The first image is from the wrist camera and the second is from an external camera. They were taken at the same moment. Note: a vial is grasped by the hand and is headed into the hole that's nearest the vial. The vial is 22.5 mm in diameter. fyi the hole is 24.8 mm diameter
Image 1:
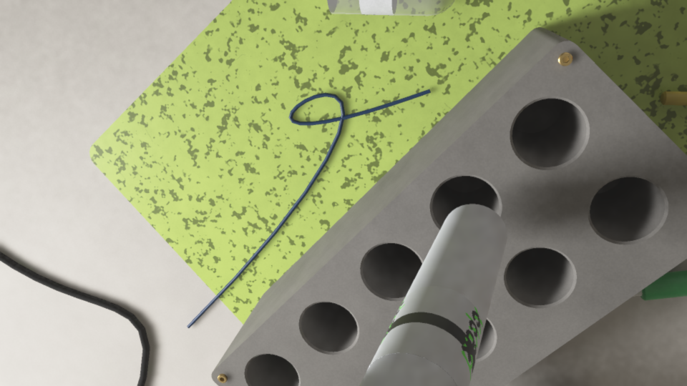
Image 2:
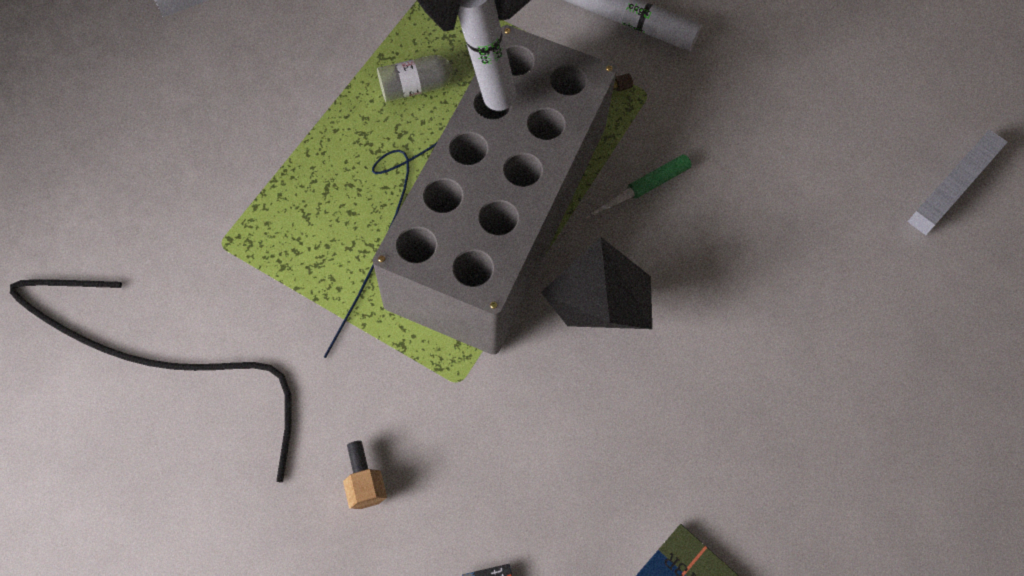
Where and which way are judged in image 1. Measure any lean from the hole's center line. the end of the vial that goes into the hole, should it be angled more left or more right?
left
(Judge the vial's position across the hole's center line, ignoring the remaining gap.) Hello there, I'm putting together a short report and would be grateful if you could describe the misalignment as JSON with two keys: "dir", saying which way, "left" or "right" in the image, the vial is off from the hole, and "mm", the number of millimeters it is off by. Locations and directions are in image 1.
{"dir": "right", "mm": 3}
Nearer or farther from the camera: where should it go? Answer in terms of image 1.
nearer
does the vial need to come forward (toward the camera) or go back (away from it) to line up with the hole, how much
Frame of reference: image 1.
forward, 5 mm
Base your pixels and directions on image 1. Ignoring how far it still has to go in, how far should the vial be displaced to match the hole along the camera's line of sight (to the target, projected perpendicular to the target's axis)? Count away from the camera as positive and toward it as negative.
-5 mm
